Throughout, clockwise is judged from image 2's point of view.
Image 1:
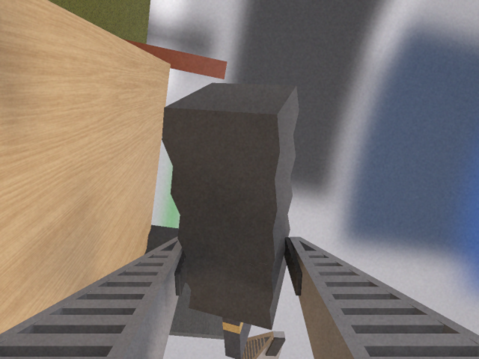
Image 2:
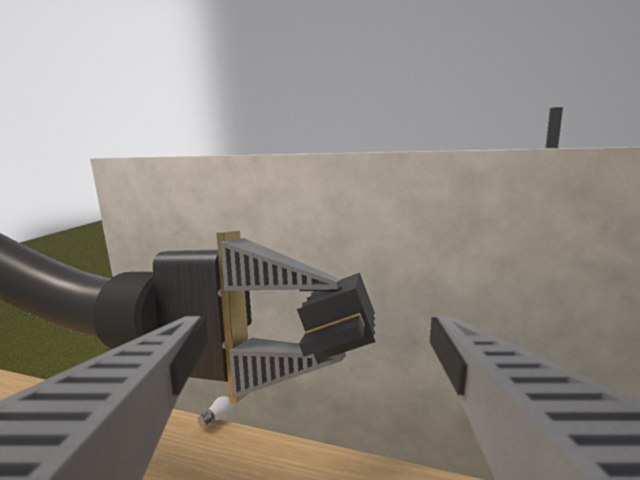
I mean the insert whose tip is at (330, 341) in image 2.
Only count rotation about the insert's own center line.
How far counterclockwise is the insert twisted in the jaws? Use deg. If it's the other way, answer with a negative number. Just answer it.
17
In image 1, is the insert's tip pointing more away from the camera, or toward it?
away
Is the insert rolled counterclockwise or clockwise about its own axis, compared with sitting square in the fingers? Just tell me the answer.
counterclockwise
